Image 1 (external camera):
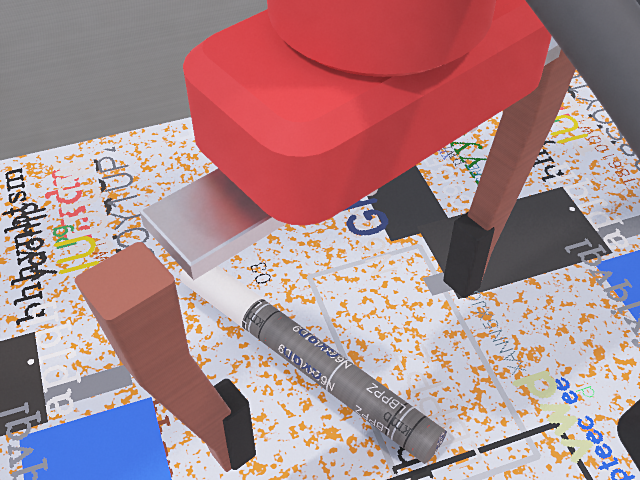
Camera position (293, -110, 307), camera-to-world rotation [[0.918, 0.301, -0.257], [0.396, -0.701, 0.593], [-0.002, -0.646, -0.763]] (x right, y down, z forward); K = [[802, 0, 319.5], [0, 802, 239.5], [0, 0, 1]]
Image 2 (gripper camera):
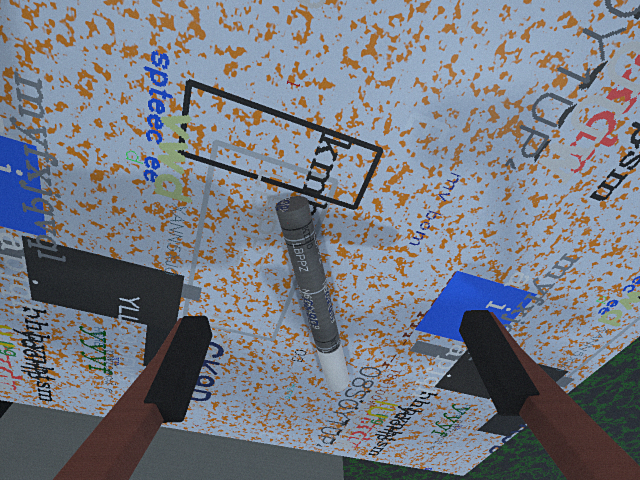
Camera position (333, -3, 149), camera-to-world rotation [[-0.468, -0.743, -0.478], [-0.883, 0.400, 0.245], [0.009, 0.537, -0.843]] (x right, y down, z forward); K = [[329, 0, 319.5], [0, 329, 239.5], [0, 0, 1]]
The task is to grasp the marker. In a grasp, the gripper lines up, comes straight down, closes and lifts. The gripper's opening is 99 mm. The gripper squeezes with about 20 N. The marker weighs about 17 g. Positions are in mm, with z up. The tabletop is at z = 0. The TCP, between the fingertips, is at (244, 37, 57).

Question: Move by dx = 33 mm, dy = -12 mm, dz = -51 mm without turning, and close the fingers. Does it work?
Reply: No

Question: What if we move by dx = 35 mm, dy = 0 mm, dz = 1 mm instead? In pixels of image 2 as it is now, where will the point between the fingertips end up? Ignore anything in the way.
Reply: (290, 262)

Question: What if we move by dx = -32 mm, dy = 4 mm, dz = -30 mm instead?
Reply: (352, 320)

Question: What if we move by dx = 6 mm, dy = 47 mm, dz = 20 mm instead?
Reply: (217, 396)

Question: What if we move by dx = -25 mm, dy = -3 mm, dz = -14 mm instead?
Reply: (363, 331)

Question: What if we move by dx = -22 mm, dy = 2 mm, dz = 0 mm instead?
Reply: (353, 357)

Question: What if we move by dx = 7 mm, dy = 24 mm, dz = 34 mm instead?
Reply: (261, 417)

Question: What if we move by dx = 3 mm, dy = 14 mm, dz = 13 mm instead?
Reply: (299, 358)
